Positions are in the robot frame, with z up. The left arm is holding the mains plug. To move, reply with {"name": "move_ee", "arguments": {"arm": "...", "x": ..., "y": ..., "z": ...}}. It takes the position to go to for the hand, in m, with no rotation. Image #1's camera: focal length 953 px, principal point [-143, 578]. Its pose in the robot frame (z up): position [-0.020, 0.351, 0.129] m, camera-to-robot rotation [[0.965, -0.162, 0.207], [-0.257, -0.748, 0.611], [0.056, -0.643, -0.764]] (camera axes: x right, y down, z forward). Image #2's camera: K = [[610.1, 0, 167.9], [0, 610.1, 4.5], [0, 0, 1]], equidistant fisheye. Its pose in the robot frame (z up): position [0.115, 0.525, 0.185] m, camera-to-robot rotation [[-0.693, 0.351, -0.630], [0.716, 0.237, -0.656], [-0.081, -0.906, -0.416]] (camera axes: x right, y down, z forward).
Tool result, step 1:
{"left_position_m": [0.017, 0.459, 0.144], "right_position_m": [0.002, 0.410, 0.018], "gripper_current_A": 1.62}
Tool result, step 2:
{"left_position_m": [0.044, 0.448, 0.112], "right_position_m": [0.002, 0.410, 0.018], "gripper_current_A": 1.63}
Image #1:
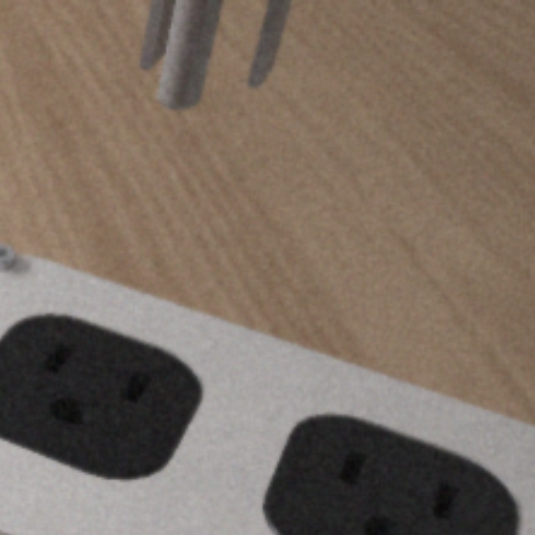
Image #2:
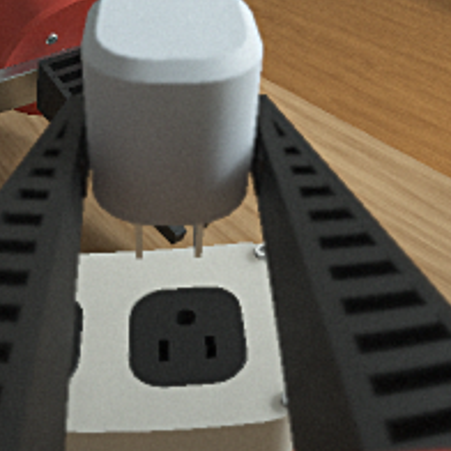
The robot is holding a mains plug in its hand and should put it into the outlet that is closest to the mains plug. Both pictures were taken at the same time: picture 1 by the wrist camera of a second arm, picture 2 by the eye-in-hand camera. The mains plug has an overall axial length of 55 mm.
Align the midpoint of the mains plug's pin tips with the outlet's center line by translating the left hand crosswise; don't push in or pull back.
{"name": "move_ee", "arguments": {"arm": "left", "x": 0.042, "y": 0.448, "z": 0.112}}
